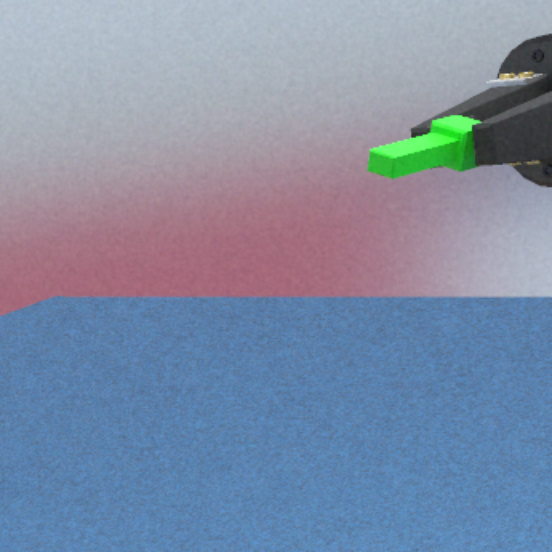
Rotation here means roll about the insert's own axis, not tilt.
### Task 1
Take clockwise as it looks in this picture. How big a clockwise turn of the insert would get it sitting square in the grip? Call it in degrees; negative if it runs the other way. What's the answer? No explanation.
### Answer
-18
